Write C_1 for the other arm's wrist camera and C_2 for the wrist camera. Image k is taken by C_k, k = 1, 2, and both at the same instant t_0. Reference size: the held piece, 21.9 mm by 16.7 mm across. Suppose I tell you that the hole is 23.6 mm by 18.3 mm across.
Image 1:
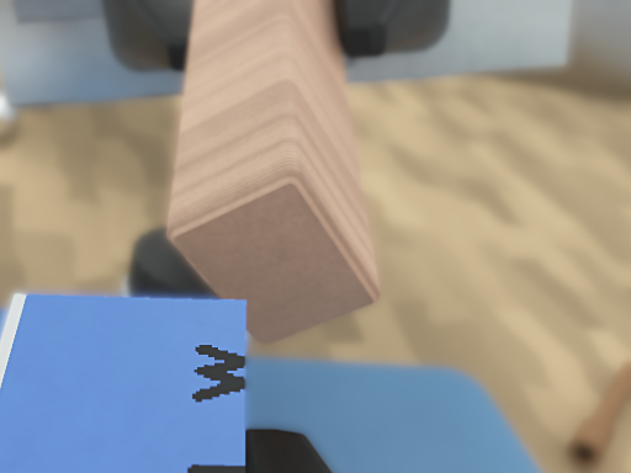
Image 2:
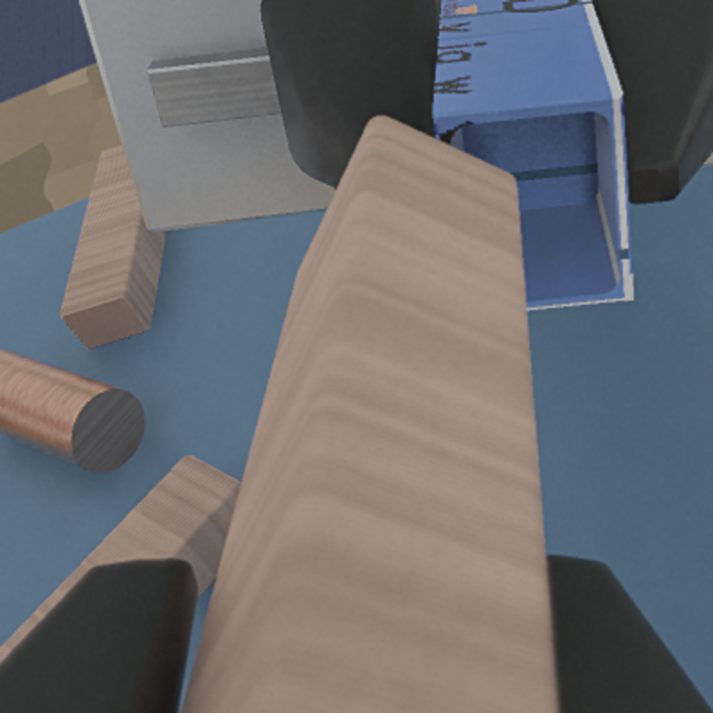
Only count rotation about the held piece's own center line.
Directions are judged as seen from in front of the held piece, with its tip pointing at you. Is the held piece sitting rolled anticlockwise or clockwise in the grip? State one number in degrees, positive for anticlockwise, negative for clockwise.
26
